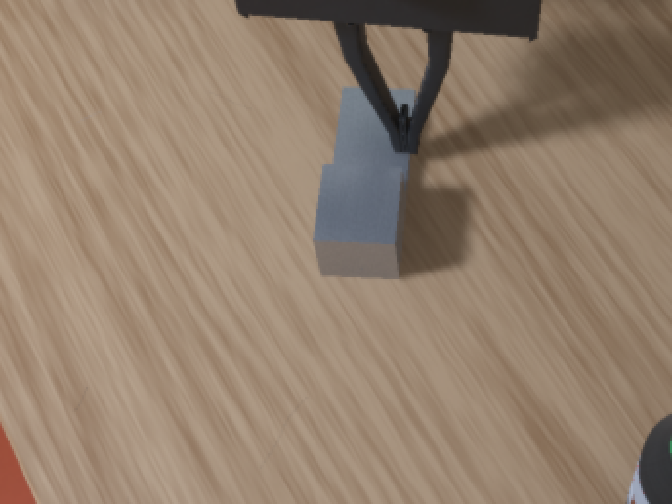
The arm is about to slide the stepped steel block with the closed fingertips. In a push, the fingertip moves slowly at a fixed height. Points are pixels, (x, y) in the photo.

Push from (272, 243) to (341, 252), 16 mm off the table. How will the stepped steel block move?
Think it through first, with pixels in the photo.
In the photo, it goes mostly right.
The center of mass is at (365, 198).
The push's line passes below the center of mass.
Pushing right, below the center of mass, turns it counterclockwise.
Answer: It slides, and turns counterclockwise by about 20° (seen from above).
